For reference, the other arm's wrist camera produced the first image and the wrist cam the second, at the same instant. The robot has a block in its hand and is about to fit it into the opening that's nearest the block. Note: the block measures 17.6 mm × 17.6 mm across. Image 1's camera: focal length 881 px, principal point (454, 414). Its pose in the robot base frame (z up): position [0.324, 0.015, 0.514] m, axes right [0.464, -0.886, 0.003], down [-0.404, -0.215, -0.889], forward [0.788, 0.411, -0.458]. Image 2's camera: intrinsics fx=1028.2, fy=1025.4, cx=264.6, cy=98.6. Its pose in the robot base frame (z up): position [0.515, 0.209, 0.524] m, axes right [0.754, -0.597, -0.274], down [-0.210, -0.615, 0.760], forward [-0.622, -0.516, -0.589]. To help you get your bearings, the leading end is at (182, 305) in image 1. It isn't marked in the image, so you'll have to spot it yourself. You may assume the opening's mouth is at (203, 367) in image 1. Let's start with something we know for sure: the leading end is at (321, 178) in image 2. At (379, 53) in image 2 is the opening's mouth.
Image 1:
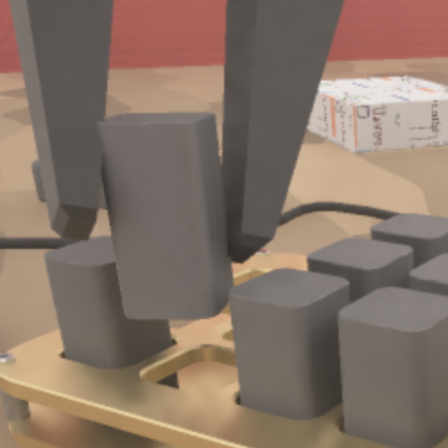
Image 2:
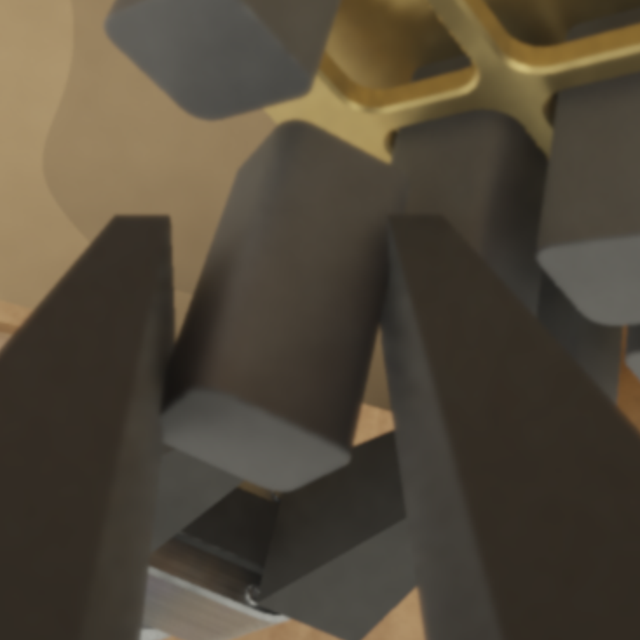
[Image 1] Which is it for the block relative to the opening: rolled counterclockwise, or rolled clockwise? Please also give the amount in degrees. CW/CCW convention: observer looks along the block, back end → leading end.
counterclockwise, 27°

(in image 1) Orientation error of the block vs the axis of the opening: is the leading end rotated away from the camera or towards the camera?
towards

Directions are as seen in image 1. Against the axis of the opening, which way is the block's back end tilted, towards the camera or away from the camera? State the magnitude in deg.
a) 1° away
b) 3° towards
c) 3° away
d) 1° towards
c

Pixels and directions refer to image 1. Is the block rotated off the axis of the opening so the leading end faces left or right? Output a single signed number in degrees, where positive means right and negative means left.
0

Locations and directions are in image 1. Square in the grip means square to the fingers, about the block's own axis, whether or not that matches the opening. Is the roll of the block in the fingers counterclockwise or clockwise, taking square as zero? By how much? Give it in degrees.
clockwise, 26°

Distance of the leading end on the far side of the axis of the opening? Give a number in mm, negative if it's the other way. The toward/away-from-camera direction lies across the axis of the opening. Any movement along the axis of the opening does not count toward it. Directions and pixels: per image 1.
-6.7

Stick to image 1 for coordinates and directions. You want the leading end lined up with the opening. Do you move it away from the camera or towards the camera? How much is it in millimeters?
away, 6.7 mm
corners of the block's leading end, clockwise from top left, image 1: (119, 319), (151, 292), (239, 292), (215, 320)
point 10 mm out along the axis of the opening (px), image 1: (197, 321)
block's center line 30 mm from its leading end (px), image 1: (159, 141)
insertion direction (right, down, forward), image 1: [0.00, 0.89, 0.46]
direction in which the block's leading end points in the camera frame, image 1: [0.01, 0.91, 0.41]
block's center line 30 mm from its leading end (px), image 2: (255, 406)
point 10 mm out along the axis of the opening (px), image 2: (361, 114)
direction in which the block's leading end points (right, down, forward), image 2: [0.26, -0.73, 0.63]
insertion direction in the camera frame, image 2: [0.27, -0.76, 0.59]
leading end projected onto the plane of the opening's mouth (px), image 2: (350, 79)
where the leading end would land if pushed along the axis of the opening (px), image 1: (193, 381)
